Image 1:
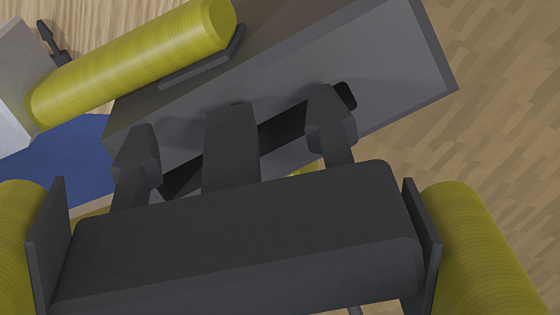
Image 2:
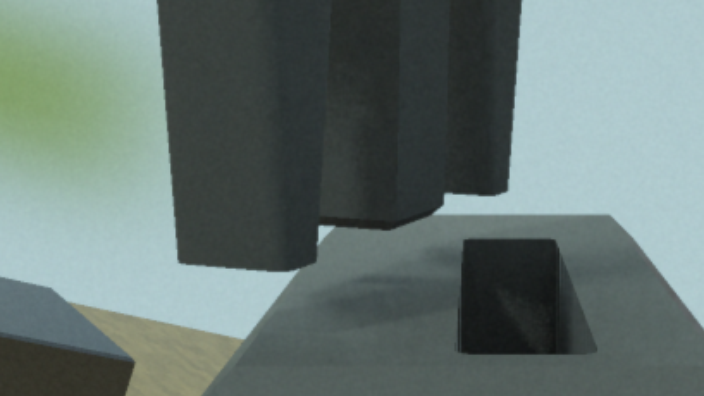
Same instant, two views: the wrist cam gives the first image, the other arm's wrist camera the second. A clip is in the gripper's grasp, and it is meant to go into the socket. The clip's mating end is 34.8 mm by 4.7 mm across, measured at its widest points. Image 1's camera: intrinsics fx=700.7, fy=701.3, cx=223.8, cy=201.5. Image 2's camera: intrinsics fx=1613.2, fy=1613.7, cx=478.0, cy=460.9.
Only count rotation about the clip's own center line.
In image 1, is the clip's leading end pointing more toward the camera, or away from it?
away
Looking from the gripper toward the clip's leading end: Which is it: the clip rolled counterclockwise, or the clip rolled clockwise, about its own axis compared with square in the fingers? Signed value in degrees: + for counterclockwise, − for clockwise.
13.5
